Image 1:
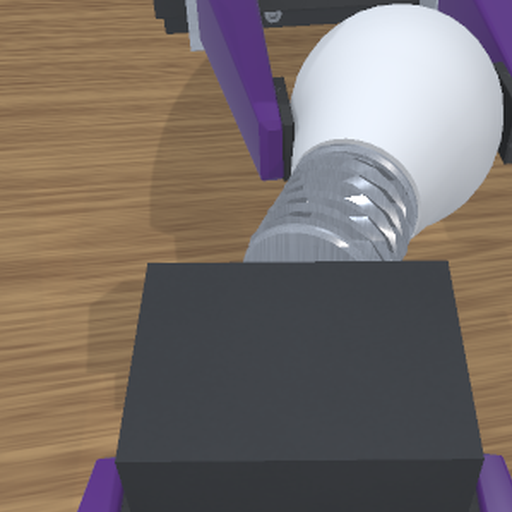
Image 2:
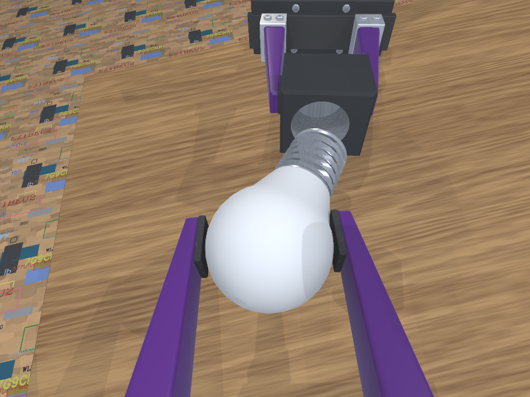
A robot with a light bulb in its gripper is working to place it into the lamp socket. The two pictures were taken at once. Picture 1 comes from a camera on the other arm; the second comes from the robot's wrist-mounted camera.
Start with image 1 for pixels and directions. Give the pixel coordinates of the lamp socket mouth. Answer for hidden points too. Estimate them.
(310, 345)
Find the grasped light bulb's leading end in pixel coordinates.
(309, 289)
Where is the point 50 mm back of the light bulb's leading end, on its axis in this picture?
(388, 134)
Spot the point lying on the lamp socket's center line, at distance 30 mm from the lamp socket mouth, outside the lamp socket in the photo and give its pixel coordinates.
(307, 223)
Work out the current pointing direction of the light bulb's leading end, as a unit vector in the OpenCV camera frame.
[-0.34, 0.74, -0.59]
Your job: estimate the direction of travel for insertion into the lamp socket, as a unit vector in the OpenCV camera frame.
[0.01, 0.78, -0.62]
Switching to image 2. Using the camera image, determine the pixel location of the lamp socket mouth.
(319, 126)
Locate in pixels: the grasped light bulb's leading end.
(319, 150)
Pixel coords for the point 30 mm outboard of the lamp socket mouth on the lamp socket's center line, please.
(321, 171)
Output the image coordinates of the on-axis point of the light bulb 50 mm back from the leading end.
(274, 236)
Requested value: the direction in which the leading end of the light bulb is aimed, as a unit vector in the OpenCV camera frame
[0.43, -0.71, 0.56]
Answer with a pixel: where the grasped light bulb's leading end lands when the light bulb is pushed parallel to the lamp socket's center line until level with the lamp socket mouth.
(319, 129)
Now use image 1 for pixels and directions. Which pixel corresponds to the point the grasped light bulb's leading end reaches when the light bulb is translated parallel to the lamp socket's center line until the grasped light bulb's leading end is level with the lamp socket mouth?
(310, 353)
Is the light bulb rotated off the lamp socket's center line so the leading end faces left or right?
left
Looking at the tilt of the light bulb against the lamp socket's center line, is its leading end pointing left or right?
left
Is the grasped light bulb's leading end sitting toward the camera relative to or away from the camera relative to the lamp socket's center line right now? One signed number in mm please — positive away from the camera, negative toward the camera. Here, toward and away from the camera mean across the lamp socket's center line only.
2
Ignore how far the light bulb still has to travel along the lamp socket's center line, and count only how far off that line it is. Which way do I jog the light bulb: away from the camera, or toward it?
toward
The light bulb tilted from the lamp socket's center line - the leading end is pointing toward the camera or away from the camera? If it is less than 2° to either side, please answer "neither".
neither
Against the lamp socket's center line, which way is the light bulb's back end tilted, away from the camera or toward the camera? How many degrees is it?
away, 0.8°
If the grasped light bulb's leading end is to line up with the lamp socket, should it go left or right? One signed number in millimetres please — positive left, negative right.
0
